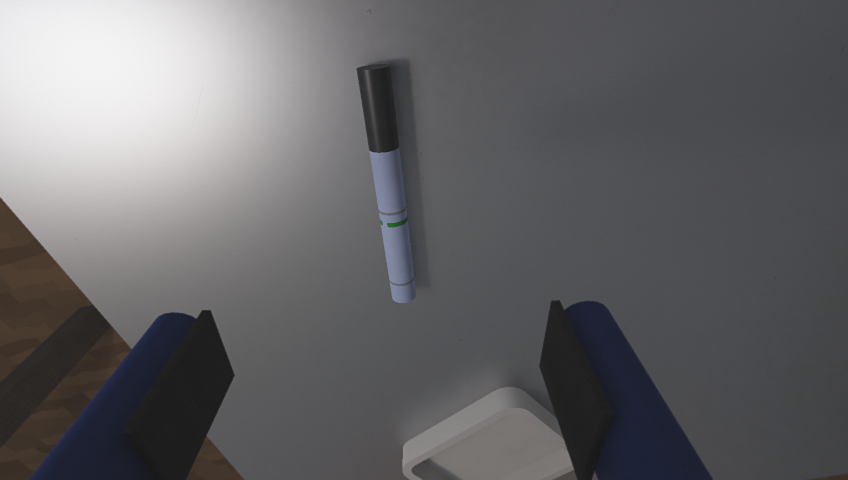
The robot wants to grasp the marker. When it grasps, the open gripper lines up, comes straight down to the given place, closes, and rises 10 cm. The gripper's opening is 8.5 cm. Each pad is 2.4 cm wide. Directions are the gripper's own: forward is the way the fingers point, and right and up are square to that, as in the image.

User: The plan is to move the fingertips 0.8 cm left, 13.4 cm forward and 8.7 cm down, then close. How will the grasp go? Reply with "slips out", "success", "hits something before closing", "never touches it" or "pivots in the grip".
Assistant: success

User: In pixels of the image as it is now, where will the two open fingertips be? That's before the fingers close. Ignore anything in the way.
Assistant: [328, 291] and [458, 287]
